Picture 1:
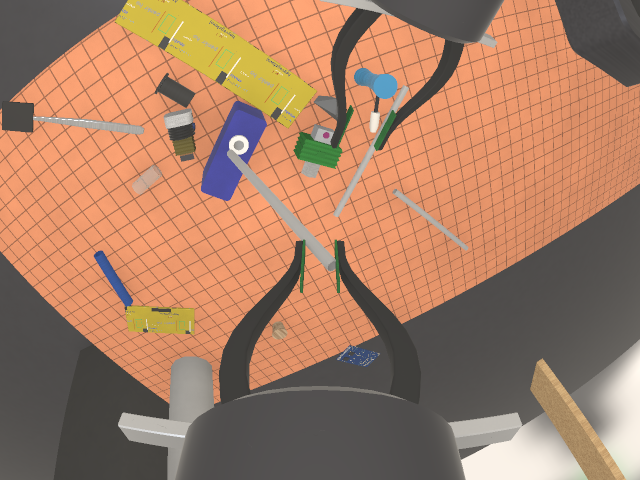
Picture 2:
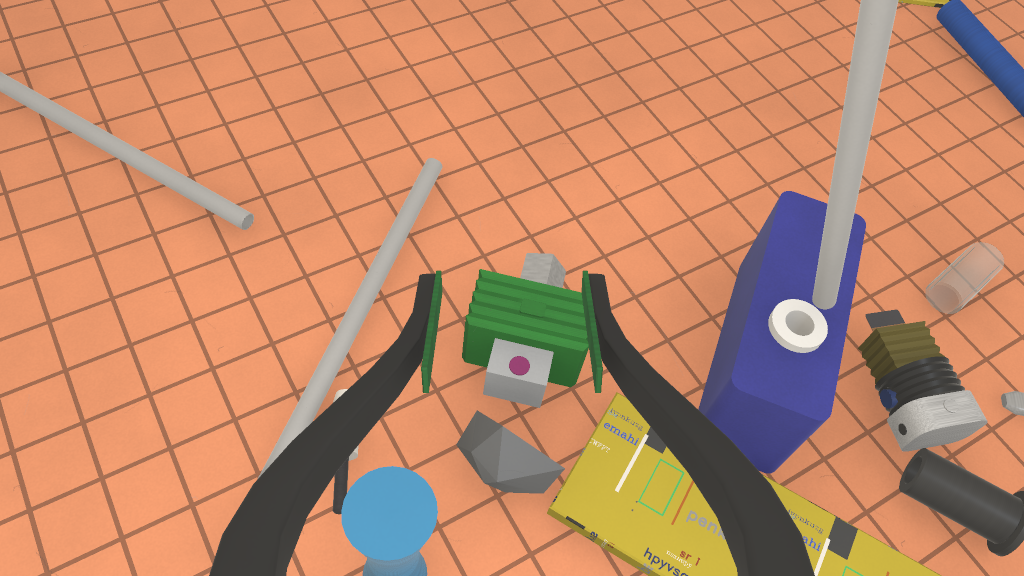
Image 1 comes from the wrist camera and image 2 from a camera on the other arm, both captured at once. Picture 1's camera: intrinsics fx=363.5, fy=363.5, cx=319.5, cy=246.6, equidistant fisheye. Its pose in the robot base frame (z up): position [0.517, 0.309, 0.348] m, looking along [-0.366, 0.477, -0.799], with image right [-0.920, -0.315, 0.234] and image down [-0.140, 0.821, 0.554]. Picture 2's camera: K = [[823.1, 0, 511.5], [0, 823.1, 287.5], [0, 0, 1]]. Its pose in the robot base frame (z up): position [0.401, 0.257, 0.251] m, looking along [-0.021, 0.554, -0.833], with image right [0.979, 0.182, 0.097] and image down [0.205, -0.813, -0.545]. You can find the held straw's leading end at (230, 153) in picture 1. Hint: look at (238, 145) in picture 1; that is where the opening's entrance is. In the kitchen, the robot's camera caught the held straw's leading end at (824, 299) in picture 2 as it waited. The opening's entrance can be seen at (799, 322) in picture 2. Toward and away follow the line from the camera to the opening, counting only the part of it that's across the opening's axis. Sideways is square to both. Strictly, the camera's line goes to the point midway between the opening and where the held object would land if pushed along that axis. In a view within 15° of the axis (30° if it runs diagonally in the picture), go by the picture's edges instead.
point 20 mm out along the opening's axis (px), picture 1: (239, 152)
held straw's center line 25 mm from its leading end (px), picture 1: (240, 164)
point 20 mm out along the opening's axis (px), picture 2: (827, 286)
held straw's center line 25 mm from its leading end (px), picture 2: (833, 250)
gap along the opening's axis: 4.6 mm
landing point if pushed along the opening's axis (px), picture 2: (817, 307)
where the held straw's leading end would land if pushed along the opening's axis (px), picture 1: (230, 151)

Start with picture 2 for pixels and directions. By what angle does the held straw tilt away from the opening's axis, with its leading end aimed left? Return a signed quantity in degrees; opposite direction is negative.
-14.1

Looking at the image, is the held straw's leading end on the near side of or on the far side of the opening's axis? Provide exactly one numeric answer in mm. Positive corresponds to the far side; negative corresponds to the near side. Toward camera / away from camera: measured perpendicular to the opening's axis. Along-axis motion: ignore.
8.9

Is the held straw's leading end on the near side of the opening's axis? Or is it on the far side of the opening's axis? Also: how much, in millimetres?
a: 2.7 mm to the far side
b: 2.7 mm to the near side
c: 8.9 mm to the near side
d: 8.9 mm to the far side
d

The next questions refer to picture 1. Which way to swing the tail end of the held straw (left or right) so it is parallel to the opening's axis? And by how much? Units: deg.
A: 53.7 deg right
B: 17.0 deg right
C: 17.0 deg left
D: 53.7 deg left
C
